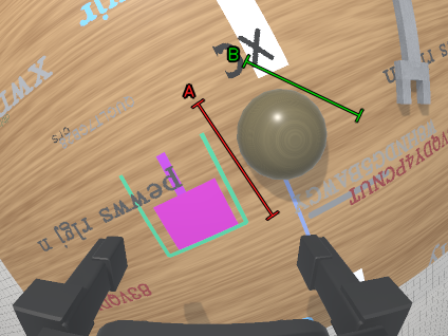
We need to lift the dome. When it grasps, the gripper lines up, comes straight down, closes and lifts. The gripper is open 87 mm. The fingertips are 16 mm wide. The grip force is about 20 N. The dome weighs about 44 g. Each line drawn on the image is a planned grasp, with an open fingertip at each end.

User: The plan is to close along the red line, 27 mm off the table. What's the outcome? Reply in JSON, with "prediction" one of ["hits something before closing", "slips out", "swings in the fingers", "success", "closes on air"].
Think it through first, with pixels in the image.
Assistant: Open fingertips: (197, 103) and (272, 215)
Way in: clear.
Between the pads: nothing. They close 11 mm to the side of it.
Answer: {"prediction": "closes on air"}
